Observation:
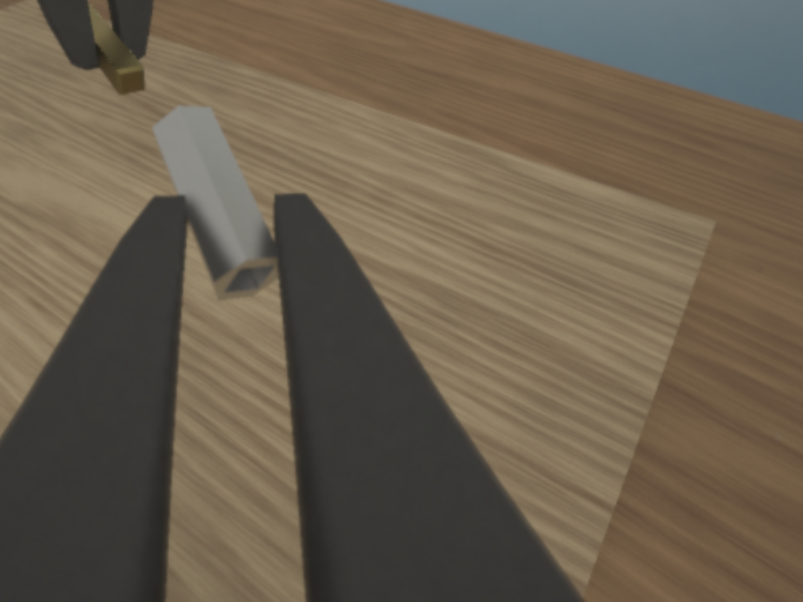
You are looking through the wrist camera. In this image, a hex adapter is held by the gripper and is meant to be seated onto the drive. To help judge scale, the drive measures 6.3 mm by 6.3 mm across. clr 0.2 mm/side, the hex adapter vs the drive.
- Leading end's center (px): (183, 127)
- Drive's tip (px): (132, 81)
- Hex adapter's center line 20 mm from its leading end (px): (220, 211)
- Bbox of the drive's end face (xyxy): [119, 68, 144, 94]
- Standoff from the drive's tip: 30.7 mm
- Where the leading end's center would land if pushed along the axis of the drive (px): (132, 65)
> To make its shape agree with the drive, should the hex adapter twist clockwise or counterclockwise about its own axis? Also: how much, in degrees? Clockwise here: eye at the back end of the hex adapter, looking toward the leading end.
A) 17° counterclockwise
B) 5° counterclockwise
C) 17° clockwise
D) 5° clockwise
A
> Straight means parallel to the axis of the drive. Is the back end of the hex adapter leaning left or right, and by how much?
Left, 3°
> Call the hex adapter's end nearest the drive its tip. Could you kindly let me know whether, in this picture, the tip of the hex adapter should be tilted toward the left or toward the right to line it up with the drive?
The tip should be tilted toward the left.
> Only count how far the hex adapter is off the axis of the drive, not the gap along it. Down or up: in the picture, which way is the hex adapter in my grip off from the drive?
up
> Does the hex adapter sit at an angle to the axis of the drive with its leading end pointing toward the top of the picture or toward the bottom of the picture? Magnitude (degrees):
Up, 19°
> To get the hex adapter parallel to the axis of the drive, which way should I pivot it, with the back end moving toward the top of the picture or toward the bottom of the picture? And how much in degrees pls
Up, 19°
